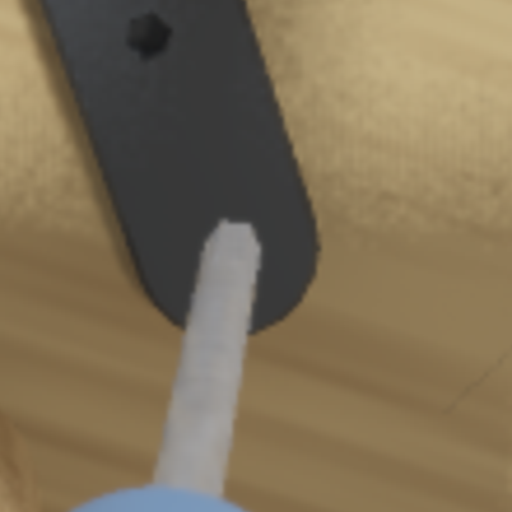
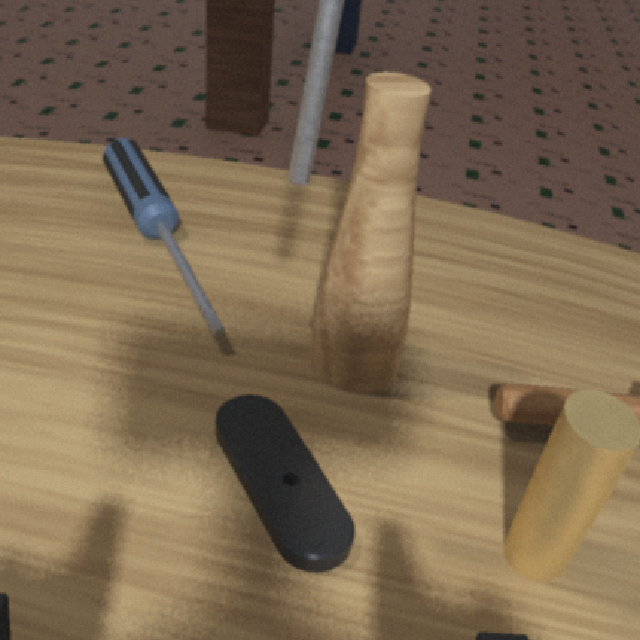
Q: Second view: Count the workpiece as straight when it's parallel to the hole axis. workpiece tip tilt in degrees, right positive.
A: -5
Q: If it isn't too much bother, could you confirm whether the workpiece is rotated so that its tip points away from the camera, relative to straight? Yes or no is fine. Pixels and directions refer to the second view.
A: No
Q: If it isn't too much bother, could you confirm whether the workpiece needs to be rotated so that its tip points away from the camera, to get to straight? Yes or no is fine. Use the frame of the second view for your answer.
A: Yes
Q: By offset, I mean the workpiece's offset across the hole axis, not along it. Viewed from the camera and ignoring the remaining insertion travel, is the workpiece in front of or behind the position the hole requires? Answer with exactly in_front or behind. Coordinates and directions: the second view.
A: in_front
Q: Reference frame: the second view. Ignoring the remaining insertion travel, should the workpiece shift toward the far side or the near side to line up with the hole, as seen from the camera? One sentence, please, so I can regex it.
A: It should shift toward the far side.
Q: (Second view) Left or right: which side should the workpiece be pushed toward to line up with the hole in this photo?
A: right
